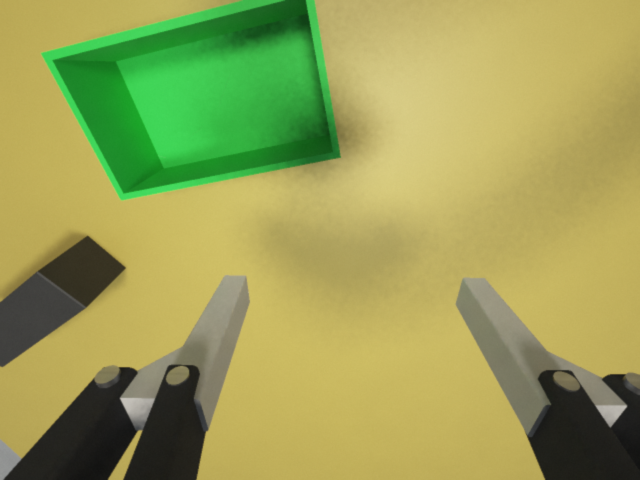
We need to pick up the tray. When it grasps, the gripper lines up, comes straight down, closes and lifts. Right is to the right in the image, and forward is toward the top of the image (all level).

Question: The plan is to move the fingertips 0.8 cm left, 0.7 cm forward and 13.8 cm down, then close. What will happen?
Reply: A finger hits the tray on the way in.
